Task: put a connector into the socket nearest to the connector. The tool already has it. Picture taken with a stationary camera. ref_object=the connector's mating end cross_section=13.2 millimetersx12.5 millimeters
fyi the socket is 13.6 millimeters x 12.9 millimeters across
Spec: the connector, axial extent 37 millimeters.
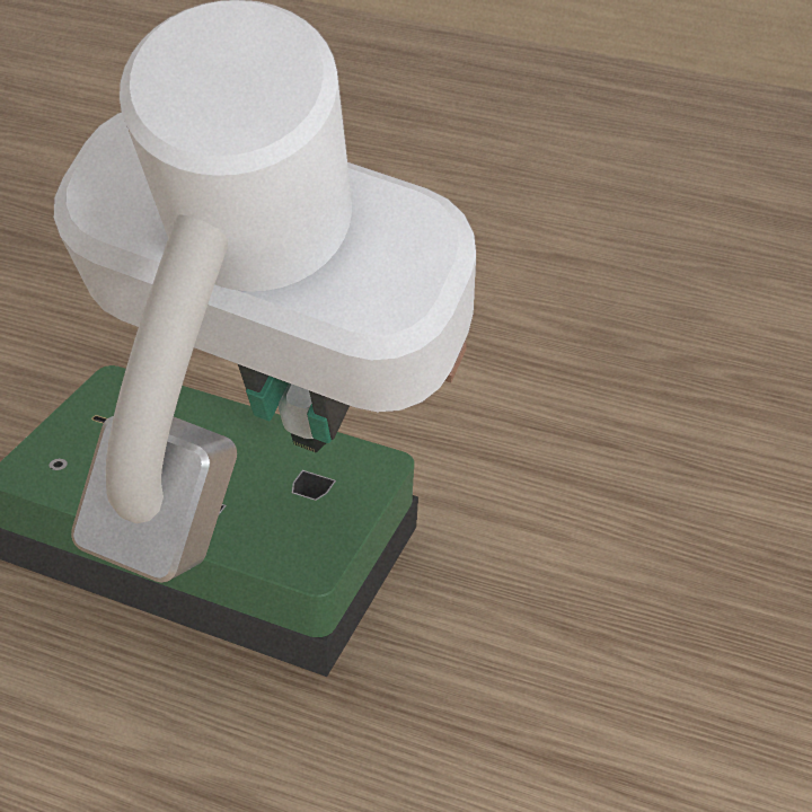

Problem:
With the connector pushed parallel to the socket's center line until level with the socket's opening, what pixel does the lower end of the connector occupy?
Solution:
(311, 484)
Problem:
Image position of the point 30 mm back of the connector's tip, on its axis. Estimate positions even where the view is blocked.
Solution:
(303, 401)
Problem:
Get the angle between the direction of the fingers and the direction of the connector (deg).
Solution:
0°
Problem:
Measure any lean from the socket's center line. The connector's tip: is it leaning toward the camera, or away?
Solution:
away
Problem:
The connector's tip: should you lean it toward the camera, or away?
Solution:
toward
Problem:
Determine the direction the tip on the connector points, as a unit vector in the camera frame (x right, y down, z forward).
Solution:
[0.02, 0.41, 0.91]
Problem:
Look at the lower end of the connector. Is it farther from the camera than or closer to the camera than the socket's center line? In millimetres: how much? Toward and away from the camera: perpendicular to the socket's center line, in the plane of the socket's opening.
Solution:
farther, 1 mm
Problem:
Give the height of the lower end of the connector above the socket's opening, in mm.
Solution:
25 mm
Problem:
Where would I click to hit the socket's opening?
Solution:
(311, 485)
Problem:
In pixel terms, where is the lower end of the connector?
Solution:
(311, 434)
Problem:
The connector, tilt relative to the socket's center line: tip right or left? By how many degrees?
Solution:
right, 5°
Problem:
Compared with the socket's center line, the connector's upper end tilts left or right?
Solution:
left
